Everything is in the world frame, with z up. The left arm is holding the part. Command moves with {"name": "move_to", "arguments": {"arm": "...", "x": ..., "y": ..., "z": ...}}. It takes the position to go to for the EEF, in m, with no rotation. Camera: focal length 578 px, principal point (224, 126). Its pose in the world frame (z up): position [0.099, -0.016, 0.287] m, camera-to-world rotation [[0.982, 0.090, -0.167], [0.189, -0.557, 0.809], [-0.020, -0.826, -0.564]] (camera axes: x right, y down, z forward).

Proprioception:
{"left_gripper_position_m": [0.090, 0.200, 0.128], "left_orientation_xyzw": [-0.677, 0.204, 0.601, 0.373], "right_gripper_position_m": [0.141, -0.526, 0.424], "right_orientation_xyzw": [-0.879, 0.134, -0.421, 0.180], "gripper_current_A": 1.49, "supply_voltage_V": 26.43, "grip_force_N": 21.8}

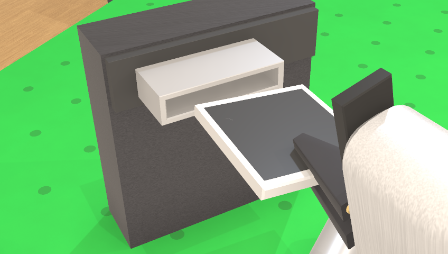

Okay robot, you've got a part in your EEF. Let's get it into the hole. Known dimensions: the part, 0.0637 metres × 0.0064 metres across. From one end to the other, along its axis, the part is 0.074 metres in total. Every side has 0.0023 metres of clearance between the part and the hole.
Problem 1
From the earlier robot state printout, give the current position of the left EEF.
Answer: [0.090, 0.200, 0.128]
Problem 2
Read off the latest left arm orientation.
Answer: [-0.677, 0.204, 0.601, 0.373]
